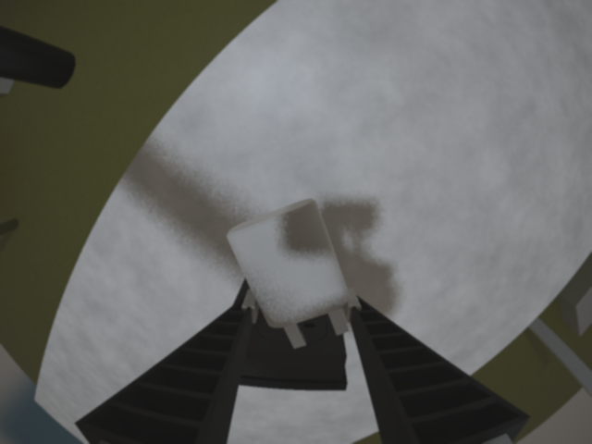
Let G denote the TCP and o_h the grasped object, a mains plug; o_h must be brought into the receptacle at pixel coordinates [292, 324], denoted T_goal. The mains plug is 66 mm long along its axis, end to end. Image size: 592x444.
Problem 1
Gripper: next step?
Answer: Tilt the mains plug's tail end 22 degrees to the right and 2 degrees nearer to the camera, pivoting on its leading end. Turn it 3 degrees clockwise, as seen from its tail end. Move the mains plug 16.6 mm to the left and 38.0 mm further from the camera. Then slide it straight in.
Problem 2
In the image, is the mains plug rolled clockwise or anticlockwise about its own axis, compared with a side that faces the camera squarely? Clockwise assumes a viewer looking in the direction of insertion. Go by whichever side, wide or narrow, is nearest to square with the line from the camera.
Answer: Clockwise
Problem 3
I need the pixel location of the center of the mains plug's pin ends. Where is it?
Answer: [321, 338]
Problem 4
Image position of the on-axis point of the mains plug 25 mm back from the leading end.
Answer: [304, 298]
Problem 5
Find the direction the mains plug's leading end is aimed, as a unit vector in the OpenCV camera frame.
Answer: [0.35, 0.91, 0.21]
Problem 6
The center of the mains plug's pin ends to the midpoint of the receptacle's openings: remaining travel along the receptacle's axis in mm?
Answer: 21.1 mm
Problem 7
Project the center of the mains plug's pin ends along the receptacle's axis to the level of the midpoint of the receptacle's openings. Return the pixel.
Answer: [318, 367]
